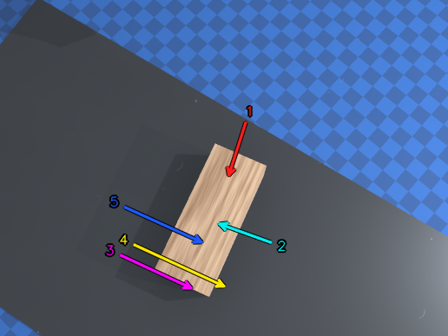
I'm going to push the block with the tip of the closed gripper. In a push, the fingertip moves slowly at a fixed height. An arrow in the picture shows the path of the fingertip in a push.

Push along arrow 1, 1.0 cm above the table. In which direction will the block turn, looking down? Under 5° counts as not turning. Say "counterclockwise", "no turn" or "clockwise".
no turn

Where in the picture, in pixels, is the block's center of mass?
(212, 220)

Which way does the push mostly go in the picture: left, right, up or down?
down

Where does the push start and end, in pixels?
From (245, 122) to (228, 175)
